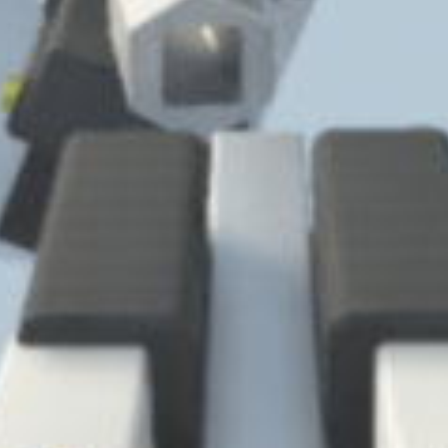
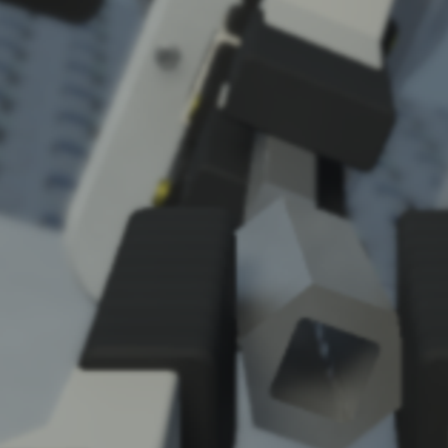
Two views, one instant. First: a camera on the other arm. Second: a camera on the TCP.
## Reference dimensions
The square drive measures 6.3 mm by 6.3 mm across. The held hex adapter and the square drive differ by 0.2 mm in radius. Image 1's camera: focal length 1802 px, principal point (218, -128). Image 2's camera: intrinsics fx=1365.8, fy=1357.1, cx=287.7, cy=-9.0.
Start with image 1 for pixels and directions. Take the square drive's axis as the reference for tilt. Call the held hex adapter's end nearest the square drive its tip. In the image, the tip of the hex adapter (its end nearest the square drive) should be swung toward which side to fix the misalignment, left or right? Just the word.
left
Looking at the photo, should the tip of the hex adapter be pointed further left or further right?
It should be pointed further left.
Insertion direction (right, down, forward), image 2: [0.02, -0.22, 0.98]
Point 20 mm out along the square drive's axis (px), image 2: (273, 295)
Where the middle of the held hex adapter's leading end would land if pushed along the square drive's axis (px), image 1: (194, 174)
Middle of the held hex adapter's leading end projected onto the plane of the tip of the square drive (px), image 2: (295, 181)
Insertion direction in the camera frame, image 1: [-0.02, 0.23, -0.97]
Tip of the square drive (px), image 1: (259, 174)
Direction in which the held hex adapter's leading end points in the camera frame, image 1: [0.13, 0.17, -0.98]
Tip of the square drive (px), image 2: (279, 216)
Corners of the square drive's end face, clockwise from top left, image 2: (263, 181), (317, 202), (294, 252), (241, 231)
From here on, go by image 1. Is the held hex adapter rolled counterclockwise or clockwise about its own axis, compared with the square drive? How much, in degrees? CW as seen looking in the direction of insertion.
0°
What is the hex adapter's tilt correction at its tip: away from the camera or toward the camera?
The tip needs 4° away from the camera.
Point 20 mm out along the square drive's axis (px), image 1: (257, 76)
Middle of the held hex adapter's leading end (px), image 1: (202, 66)
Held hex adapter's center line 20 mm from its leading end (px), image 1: (177, 8)
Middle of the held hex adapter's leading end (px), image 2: (291, 265)
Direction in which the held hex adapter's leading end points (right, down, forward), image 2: [-0.10, -0.11, 0.99]
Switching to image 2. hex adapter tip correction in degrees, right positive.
6
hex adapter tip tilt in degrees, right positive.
-6
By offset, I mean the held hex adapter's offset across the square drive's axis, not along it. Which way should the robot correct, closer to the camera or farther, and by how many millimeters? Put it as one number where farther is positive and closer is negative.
+4.3 mm
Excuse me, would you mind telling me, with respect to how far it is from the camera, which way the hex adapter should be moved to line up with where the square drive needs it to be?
Farther from the camera
